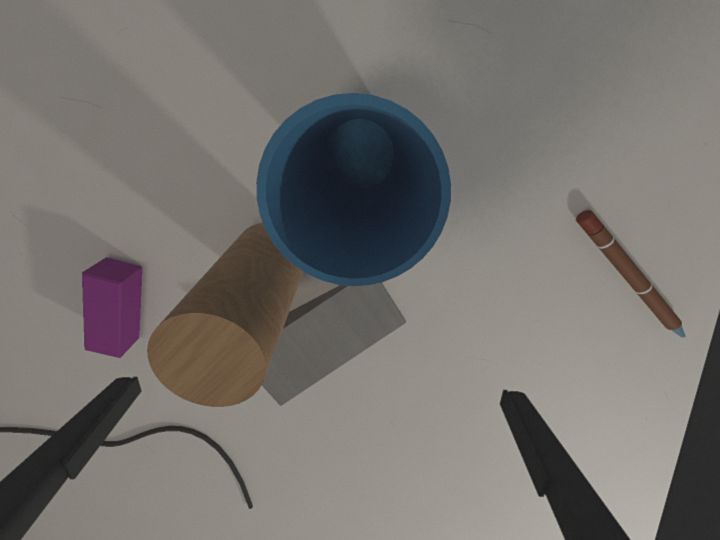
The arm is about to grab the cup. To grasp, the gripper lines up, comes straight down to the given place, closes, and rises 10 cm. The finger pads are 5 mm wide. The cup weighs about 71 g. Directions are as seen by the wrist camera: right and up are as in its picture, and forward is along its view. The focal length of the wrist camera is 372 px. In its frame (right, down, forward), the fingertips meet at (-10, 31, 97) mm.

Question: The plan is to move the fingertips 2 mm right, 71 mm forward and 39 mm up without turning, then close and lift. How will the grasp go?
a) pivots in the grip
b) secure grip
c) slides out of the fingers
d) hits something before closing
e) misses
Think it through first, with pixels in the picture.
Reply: Open fingertips: (238, 248) and (446, 255)
Their height above the table: 93 mm
Way in: clear.
The fingers overlap it by 20 mm from their tips.
They meet a corner or a slope.
That's too steep for friction to hold.
Answer: c

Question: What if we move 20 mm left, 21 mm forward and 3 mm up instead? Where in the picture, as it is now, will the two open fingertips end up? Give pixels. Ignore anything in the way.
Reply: (118, 353) and (413, 363)

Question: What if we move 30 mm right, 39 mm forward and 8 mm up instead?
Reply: (285, 330) and (543, 339)
